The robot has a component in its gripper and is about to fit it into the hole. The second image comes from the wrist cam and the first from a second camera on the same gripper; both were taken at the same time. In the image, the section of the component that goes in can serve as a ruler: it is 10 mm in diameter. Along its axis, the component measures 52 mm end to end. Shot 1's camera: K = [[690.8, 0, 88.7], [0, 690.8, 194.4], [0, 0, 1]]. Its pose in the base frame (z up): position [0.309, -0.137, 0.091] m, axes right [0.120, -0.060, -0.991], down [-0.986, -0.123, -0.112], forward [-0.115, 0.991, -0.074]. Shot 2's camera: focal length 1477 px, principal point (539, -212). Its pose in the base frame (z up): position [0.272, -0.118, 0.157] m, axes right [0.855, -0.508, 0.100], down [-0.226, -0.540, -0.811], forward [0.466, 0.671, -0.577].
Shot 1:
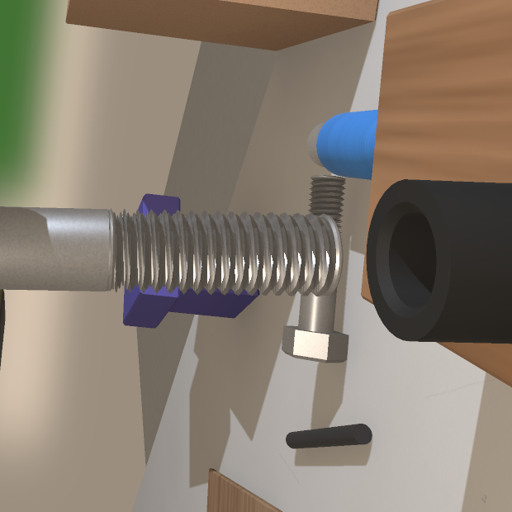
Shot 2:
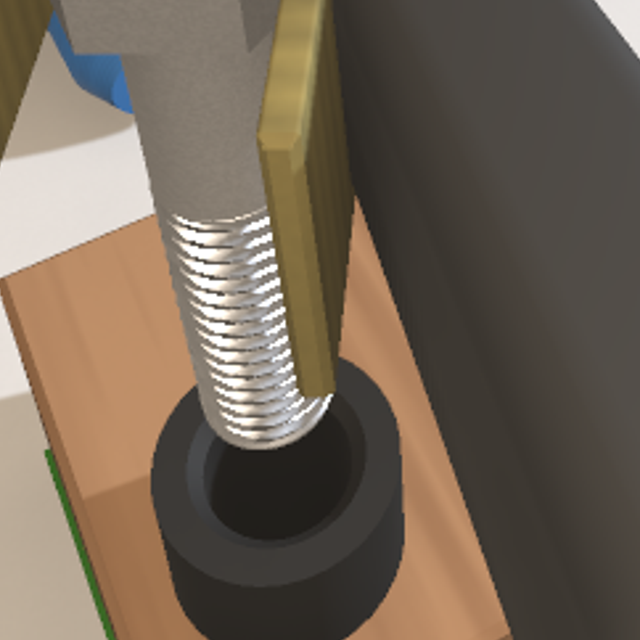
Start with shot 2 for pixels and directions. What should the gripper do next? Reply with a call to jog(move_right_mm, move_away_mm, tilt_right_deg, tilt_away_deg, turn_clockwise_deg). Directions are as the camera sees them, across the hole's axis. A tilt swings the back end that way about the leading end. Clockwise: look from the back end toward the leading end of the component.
jog(-0.1, -0.3, 1, -1, 0)
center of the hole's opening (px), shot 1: (403, 259)
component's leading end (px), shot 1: (327, 255)
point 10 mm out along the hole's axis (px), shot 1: (322, 256)
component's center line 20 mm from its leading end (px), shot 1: (160, 251)
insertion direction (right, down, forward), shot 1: [1.00, 0.04, 0.06]
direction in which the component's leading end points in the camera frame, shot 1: [1.00, 0.02, 0.04]
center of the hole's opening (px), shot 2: (277, 458)
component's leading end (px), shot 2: (268, 390)
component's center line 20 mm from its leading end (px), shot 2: (237, 221)
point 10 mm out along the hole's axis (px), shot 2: (266, 388)
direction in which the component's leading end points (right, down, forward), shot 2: [-0.01, 0.80, 0.60]
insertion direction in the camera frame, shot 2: [-0.03, 0.79, 0.61]
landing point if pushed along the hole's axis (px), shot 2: (278, 454)
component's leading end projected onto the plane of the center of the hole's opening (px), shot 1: (402, 257)
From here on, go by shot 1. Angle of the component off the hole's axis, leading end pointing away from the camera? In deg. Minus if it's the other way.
-2
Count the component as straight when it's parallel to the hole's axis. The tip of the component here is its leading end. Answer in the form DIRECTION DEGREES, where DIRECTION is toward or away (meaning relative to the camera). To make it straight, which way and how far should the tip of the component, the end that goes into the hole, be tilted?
away 2
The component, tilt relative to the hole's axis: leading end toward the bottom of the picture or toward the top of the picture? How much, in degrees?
0°
